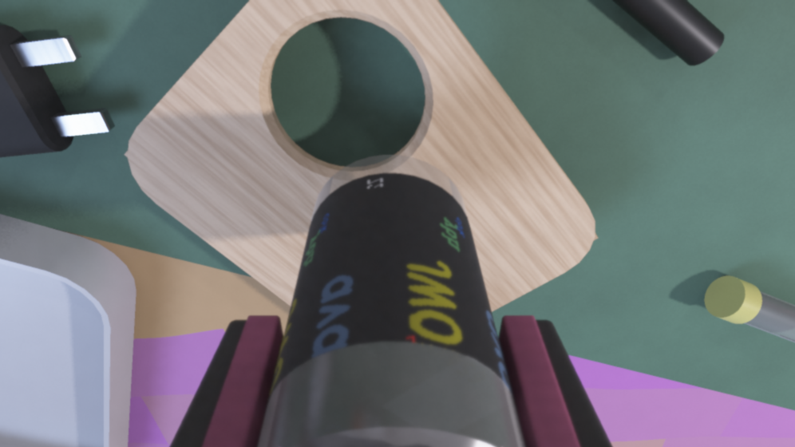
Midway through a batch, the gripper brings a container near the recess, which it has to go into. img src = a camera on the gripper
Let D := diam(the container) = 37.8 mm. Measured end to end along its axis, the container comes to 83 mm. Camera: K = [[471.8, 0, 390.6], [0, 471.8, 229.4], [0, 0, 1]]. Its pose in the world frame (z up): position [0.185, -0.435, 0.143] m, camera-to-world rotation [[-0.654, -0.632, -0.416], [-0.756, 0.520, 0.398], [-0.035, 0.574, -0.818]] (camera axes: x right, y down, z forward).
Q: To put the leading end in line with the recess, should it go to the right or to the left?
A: left

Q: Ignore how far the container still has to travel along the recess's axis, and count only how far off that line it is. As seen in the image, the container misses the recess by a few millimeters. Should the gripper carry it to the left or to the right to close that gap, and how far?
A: To the left, 16.1 mm

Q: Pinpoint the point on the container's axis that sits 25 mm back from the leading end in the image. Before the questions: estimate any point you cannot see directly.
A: [390, 286]

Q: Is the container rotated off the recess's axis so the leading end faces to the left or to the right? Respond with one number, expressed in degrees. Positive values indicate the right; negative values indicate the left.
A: -2.4

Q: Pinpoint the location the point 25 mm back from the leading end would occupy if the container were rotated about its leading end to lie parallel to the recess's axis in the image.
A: [385, 286]

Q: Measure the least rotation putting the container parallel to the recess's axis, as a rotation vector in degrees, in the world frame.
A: [-2, 2, 0]

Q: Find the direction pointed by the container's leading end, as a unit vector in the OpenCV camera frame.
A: [-0.01, -0.58, 0.82]

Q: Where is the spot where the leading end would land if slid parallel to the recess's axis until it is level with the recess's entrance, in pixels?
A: [392, 174]

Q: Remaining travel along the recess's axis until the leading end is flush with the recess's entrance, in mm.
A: 23.5 mm

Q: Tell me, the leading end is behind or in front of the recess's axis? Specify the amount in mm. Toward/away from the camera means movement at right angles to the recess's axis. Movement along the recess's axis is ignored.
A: 18.3 mm behind

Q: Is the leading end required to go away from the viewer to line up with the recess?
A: no

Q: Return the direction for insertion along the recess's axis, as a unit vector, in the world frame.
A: [0.00, 0.00, -1.00]

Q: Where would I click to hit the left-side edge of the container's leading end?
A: [322, 209]

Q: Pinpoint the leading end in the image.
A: [389, 219]

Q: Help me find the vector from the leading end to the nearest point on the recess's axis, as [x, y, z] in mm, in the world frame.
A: [24.0, -4.2, 0.0]

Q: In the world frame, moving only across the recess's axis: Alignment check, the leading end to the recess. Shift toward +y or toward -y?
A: -y

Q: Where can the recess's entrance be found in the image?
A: [346, 104]

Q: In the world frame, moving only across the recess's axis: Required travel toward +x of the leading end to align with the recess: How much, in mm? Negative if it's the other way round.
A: 24.0

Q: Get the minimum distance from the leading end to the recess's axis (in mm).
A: 24.4
